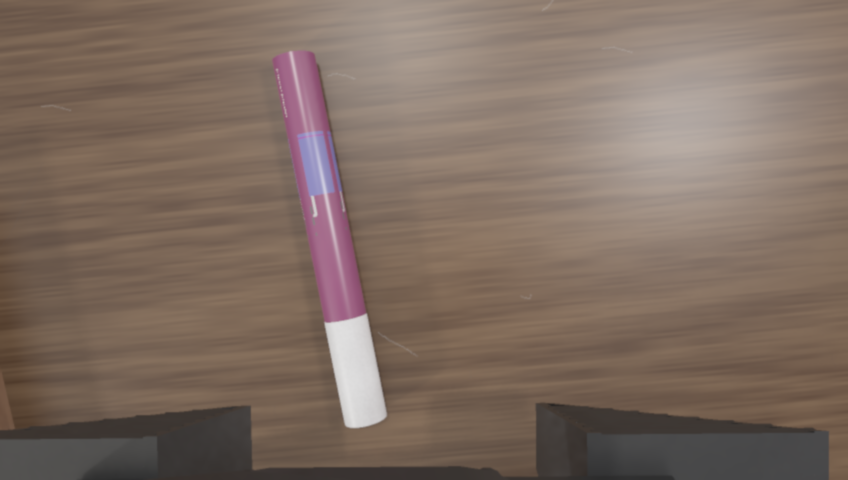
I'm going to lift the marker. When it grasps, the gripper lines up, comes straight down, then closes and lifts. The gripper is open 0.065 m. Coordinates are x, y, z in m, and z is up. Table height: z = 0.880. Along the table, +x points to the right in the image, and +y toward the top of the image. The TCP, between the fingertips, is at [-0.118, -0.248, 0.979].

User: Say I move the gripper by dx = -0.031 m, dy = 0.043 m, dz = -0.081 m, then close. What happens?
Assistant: The fingers miss it, and close on air.
